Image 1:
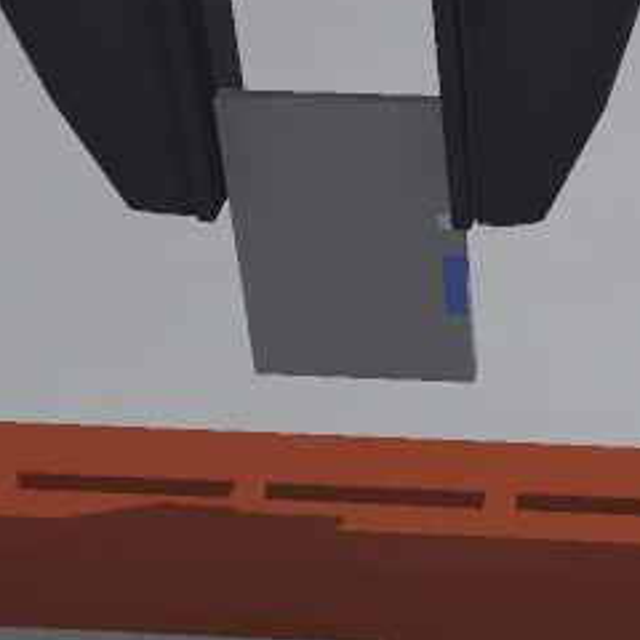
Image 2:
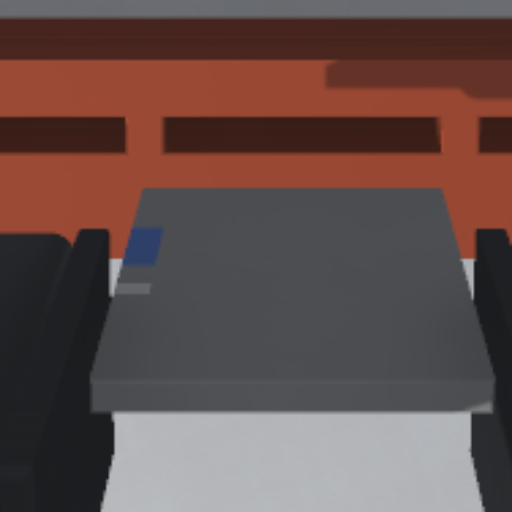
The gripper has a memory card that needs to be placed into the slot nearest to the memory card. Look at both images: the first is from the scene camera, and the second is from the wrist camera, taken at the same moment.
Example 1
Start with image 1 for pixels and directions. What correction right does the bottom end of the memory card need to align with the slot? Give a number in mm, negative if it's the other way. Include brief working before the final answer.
Leading end at (366, 374), slot at (371, 494)
Gap along the axis ≈ 15.5 mm
Pushed straight in, it lands at (380, 493)
Its miss has a component of 9.0 px right
Scale that way ≈ 8.99 px/mm
Offset = 9.0 / 8.99 = 1.0 mm
Final answer: -1.0
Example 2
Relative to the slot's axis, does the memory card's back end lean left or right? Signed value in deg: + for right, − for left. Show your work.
Leading end at (366, 374)
30 mm back along its center line: (336, 115)
If it were straight, that would be at (336, 115)
The difference has a component of 0.0 px left
At about 10.09 px/mm, that's 0.0 / 10.09 = 0.0 mm
Its back end leans asin(0.0 / 30) = 0° that way
Final answer: 0
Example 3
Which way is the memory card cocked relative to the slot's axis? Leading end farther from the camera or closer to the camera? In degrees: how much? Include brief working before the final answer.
If it were straight, the memory card would be seen about 59° from end-on
It's seen about 59° from end-on
Its back end leans 59 - 59 = 0°
Final answer: 0 degrees
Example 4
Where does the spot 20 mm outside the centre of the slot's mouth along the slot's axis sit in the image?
(353, 338)
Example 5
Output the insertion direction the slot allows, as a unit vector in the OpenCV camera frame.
[0.01, 0.77, 0.64]
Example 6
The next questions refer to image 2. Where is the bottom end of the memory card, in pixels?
(292, 199)
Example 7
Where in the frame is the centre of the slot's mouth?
(303, 135)
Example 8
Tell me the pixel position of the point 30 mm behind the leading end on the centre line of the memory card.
(292, 381)
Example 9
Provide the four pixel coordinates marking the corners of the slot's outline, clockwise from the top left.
(163, 117), (442, 117), (441, 152), (164, 152)
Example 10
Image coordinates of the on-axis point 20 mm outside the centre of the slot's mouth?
(304, 218)
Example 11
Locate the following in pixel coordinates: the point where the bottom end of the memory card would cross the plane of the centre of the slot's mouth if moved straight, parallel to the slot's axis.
(292, 137)
